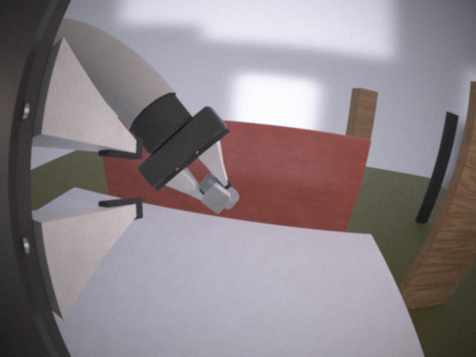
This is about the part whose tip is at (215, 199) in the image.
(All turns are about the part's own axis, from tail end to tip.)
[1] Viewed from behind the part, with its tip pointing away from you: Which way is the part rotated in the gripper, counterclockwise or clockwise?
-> clockwise
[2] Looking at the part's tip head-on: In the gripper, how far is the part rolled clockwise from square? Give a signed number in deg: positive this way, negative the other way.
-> -13.8
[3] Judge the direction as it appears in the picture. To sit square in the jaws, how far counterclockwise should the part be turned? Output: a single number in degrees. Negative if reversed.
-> -13.8
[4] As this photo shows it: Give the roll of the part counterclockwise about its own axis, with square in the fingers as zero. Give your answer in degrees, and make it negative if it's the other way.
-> +13.8
